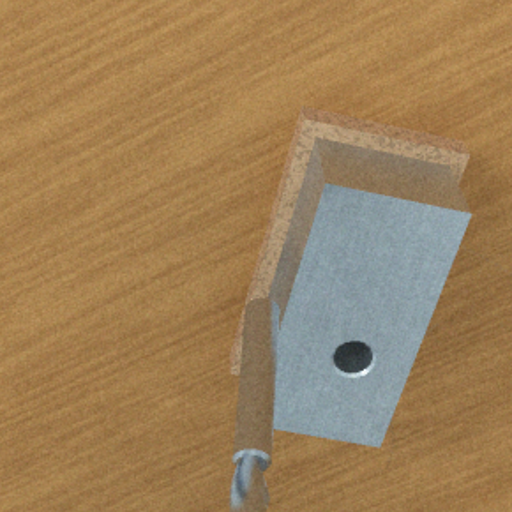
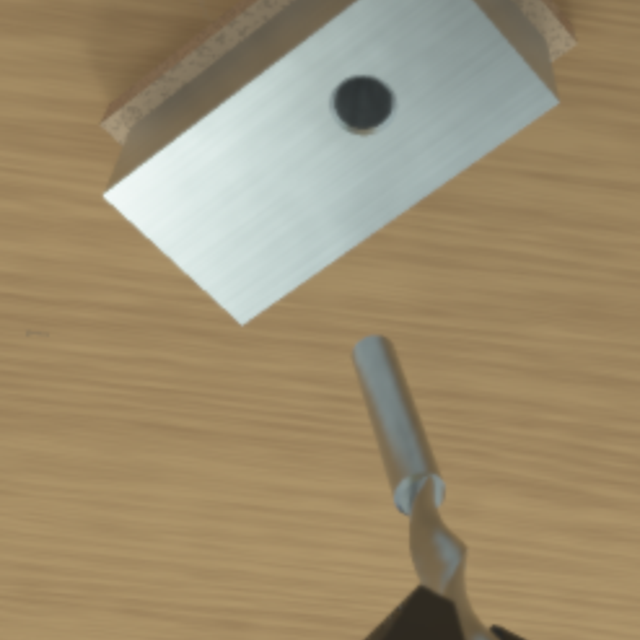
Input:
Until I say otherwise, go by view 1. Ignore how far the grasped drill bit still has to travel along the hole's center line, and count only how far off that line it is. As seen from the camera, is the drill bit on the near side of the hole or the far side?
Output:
near
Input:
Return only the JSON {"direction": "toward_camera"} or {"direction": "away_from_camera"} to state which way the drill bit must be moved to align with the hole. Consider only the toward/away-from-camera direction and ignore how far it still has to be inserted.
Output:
{"direction": "away_from_camera"}
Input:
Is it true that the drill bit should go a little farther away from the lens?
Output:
Yes
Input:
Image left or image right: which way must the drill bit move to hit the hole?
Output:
Image right
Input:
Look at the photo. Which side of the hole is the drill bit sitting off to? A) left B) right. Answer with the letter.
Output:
A
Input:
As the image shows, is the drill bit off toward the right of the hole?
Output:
No
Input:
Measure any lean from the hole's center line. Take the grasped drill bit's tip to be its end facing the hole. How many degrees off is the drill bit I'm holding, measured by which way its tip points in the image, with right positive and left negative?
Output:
7°
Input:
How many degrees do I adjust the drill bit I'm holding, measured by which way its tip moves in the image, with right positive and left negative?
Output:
-7°
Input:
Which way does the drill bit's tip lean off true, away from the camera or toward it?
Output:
Toward
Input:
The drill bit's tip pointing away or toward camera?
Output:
toward
